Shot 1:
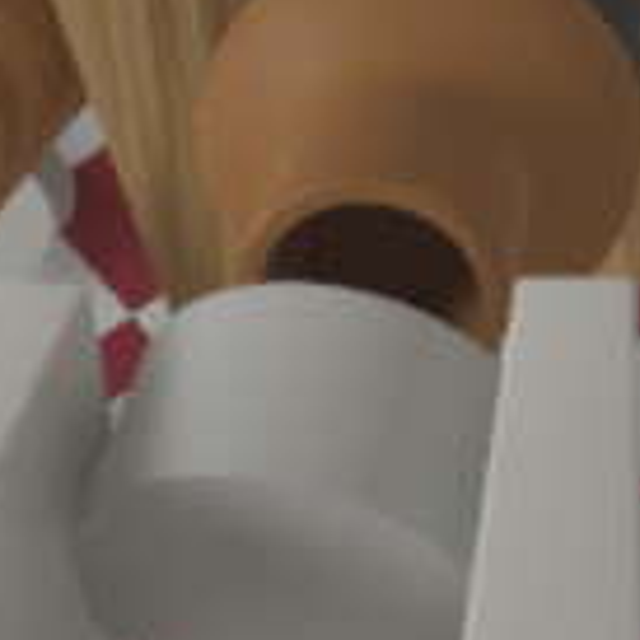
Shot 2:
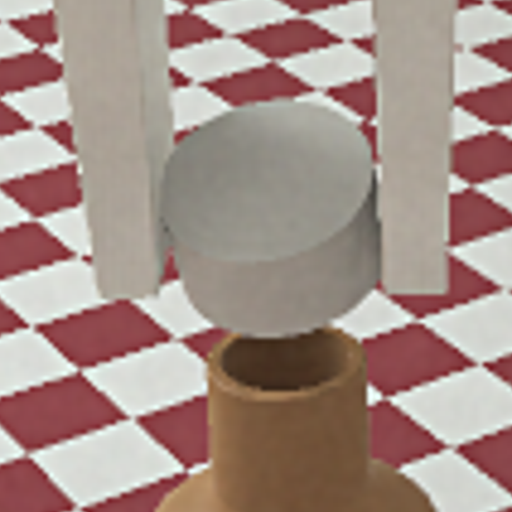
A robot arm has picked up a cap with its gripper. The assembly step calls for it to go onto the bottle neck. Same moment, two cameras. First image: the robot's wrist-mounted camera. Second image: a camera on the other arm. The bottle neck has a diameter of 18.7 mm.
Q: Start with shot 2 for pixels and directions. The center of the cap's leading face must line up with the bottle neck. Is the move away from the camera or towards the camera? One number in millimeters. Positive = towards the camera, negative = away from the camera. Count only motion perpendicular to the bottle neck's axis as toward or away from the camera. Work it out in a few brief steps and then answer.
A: Shot 2: leading end at (285, 255), bottle neck at (285, 357)
Shot 1: leading end at (340, 411), bottle neck at (369, 304)
Let g be the gap along the axis, d the offset away from shot 2's camera, and s the offset to the right in shot 2
s ≈ 0.5 mm
In shot 2 it looks 11.4 mm out along the axis: 0.87 g + 0.49 d = 11.4
In shot 1 it looks 6.5 mm out along the axis: 0.52 g - 0.78 d - 0.35 s = 6.5
Solving: g = 13.0 mm, d = 0.1 mm
Final answer: +0.1

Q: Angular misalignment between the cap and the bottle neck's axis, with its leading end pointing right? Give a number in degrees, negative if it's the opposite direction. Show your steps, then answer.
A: Leading end at (285, 255)
10 mm back along its center line: (269, 196)
If it were straight, that would be at (281, 176)
The difference has a component of 12.6 px left
At about 8.9 px/mm, that's 12.6 / 8.9 = 1.4 mm
Its rear end leans asin(1.4 / 10) = 8° that way, so its leading end points right
Final answer: +8

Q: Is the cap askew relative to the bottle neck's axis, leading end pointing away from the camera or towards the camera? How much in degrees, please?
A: 20° away
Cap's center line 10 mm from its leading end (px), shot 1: (295, 560)
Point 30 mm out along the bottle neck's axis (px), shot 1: (273, 601)
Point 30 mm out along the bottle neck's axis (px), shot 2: (274, 120)
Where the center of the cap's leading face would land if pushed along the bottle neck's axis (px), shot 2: (289, 356)
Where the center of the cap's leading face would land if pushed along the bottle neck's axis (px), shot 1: (375, 301)
